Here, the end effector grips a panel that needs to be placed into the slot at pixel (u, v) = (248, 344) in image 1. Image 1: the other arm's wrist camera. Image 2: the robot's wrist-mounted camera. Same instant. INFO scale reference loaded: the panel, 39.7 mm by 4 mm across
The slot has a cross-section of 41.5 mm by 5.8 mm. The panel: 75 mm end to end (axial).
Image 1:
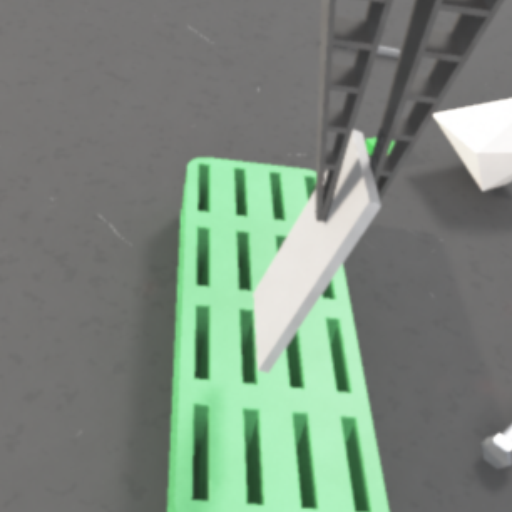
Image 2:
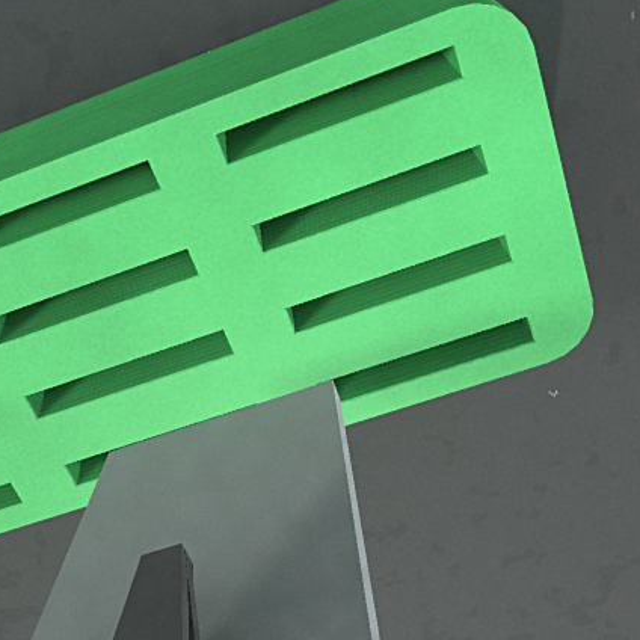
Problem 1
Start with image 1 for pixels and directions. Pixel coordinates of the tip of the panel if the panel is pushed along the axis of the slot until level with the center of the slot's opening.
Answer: (249, 379)
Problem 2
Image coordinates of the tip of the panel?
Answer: (260, 331)
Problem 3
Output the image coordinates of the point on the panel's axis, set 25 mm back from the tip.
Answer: (291, 282)
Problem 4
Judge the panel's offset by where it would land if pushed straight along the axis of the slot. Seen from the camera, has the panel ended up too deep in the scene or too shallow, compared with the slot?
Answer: Too shallow
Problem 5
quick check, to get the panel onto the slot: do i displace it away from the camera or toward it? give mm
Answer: away from the camera, 18.5 mm
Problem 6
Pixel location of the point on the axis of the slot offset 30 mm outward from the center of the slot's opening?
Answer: (261, 287)
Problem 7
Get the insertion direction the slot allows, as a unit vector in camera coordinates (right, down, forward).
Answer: [-0.14, 0.73, 0.67]
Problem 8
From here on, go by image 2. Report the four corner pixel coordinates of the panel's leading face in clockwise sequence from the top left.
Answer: (109, 451), (332, 378), (340, 400), (118, 472)
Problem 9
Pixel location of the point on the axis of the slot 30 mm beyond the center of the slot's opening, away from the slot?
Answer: (116, 476)
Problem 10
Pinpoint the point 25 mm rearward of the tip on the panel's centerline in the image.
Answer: (212, 494)
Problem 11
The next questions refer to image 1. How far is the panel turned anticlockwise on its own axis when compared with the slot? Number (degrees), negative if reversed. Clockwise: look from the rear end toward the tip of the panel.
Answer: 0.0
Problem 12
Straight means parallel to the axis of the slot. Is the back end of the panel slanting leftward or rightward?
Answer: It slants rightward.
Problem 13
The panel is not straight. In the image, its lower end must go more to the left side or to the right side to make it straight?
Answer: right
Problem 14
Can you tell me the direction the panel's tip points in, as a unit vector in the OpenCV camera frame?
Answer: [-0.39, 0.67, 0.63]
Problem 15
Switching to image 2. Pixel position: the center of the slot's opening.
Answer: (128, 375)
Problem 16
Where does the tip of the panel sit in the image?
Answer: (222, 426)
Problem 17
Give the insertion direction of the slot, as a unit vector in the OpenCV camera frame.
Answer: [0.00, -0.47, 0.88]
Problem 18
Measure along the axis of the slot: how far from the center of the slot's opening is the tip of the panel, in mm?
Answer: 25.1 mm
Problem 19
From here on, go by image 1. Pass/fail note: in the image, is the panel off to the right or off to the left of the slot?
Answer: Off to the right
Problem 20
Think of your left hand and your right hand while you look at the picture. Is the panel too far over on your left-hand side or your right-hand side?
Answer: It's too far over on the right-hand side.
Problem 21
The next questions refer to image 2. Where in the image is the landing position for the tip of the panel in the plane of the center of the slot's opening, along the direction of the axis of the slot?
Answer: (219, 346)
